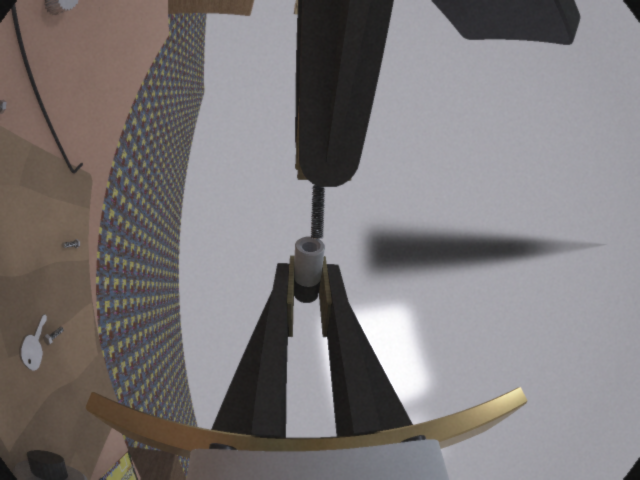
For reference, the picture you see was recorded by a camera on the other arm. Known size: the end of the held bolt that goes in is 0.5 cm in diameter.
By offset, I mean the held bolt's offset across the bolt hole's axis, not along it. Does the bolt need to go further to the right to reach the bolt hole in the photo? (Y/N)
N

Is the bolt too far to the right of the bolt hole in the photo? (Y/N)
Y

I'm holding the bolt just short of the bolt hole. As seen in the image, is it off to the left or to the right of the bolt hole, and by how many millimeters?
To the right, 2.3 mm

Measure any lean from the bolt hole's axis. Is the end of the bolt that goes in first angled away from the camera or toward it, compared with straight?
toward

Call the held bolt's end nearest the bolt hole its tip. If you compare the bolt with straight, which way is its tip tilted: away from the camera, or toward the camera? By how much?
Toward the camera, 21 degrees

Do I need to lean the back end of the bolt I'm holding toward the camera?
Yes.

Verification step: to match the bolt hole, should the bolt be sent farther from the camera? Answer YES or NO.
NO

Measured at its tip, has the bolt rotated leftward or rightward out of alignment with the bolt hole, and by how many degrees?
Rightward, 4°
